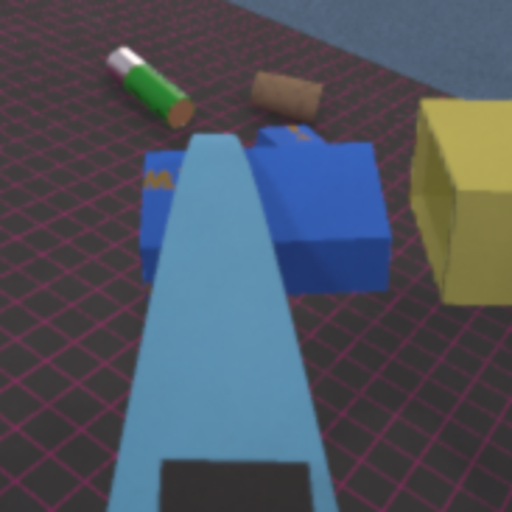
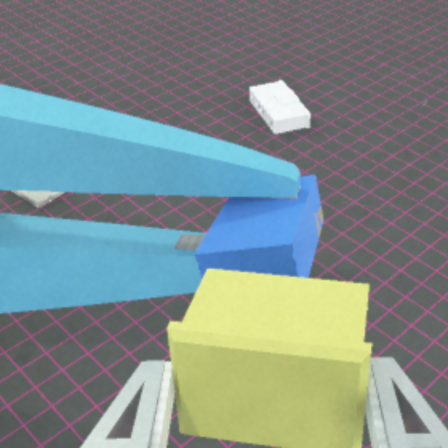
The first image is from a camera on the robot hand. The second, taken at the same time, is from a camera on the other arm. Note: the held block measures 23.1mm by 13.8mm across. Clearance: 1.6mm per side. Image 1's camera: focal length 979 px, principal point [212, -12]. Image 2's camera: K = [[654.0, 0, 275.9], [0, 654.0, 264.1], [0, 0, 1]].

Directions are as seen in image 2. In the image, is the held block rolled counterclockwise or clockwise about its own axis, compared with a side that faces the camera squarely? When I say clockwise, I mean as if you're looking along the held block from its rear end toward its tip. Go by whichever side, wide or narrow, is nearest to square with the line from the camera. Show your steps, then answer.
Across its tip, its midline runs from [201, 279] to [297, 270]
Square to the camera, that would run from [202, 255] to [294, 294]
So it's rolled about 33° clockwise
Final answer: Clockwise
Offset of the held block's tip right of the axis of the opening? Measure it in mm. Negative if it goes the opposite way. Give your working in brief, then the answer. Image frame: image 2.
Tip at [248, 275], opening at [286, 321]
Gap along the axis ≈ 11.8 mm
Pushed straight in, it lands at [237, 305]
Its miss has a component of 51.9 px left
Scale that way ≈ 4.64 px/mm
Offset = 51.9 / 4.64 = 11.2 mm
Final answer: -11.2
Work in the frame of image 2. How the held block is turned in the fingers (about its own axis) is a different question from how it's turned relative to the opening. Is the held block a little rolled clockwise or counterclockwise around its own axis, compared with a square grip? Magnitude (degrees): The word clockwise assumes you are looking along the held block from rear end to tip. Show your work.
Across its tip, its midline runs from [201, 279] to [297, 270]
Square in the fingers, that would run from [200, 271] to [298, 279]
So it's rolled about 11° clockwise
Final answer: Clockwise, 11°
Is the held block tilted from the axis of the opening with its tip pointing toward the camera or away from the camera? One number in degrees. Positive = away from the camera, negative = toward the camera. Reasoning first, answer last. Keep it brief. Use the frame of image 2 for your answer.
Tip at [248, 275]
30 mm back along its center line: [272, 220]
If it were straight, that would be at [272, 212]
The difference has a component of 7.4 px away from the camera
At about 3.2 px/mm, that's 7.4 / 3.2 = 2.3 mm
Its rear end leans asin(2.3 / 30) = 4° that way, so its tip points toward the camera
Final answer: -4
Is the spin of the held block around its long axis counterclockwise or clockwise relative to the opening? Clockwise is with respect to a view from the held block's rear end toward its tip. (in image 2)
Clockwise
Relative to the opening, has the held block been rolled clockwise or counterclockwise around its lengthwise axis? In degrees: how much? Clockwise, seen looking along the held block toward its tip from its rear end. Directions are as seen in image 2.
Clockwise, 13°
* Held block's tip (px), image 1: [379, 214]
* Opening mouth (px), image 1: [430, 195]
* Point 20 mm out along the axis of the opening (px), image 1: [326, 193]
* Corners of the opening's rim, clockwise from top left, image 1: [421, 122], [450, 196], [440, 275], [412, 194]
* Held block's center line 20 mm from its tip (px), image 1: [269, 218]
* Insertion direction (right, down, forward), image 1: [1.00, 0.03, 0.01]
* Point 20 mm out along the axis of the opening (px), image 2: [300, 270]
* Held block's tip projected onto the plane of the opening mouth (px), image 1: [444, 215]
